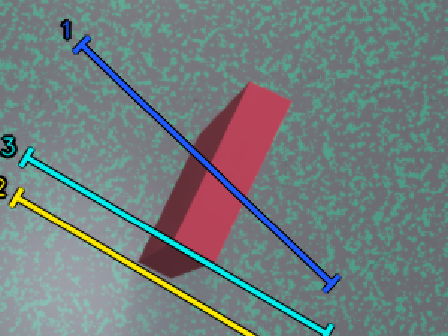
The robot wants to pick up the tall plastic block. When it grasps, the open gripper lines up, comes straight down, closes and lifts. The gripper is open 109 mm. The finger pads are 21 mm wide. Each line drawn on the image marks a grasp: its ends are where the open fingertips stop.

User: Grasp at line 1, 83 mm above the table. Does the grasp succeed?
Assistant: Yes.
